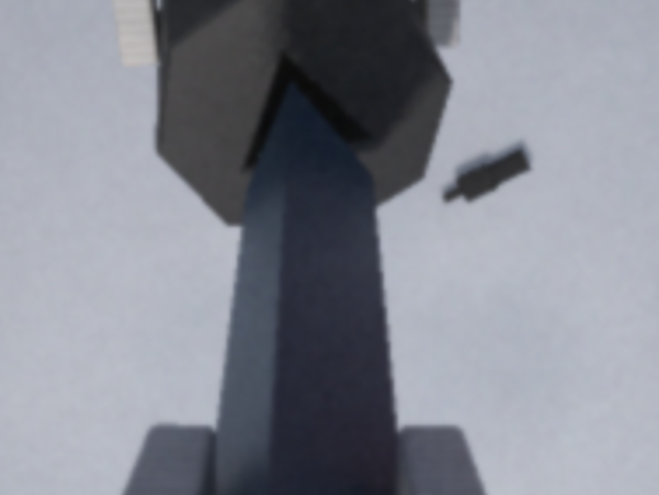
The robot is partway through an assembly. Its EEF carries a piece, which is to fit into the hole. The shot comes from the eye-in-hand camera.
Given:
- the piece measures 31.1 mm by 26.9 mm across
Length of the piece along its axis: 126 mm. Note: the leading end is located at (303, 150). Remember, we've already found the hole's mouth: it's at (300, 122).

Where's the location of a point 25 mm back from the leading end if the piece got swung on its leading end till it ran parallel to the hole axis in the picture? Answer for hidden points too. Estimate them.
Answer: (316, 211)
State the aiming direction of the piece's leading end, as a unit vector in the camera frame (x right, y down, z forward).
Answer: [-0.03, -0.54, 0.84]
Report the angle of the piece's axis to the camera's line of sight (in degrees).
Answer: 28
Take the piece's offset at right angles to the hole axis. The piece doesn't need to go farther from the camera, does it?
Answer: No, it doesn't.
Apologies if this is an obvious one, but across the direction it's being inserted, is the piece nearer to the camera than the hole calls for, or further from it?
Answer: further
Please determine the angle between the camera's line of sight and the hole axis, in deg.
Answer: 30
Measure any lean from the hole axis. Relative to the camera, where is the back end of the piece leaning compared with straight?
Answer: Toward the camera
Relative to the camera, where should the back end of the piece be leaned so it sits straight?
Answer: Away from the camera
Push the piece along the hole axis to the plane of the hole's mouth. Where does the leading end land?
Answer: (300, 137)
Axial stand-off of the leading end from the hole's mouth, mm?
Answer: 6 mm
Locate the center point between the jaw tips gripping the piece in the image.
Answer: (306, 480)
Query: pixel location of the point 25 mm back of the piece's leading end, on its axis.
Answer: (302, 205)
